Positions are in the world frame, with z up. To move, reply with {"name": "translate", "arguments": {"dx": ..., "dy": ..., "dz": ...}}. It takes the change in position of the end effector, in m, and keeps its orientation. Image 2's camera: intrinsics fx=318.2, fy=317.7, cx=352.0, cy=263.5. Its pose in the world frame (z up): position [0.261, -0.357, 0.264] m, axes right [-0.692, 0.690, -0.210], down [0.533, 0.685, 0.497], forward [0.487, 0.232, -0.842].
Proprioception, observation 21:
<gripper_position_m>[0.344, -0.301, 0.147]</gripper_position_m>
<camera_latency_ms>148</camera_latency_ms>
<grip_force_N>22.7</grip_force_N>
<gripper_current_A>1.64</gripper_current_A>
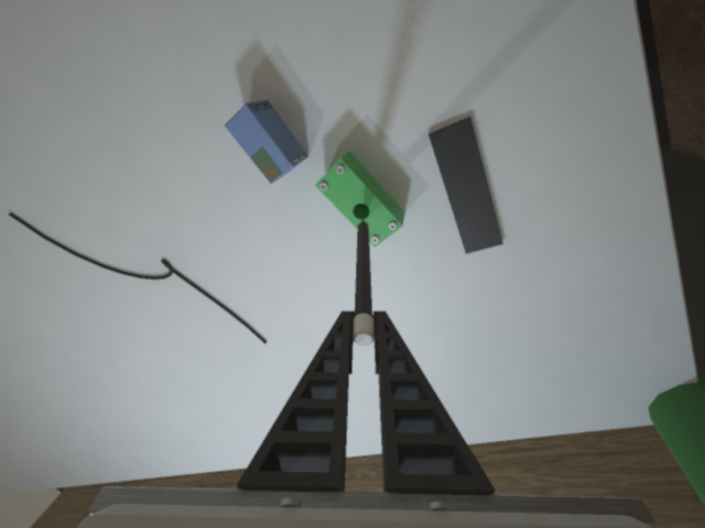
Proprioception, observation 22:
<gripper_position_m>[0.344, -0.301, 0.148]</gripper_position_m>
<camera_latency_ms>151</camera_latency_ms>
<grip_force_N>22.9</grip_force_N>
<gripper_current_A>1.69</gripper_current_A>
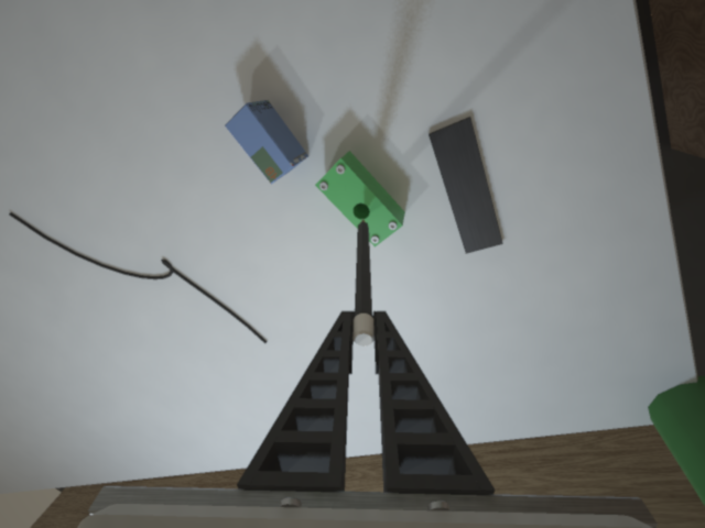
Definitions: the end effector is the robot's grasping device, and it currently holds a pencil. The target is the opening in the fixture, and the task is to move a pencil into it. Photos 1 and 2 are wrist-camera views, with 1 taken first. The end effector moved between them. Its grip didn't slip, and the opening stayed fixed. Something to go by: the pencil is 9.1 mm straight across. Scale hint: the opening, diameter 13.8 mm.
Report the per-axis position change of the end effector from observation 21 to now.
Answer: [0.000, 0.000, 0.001]
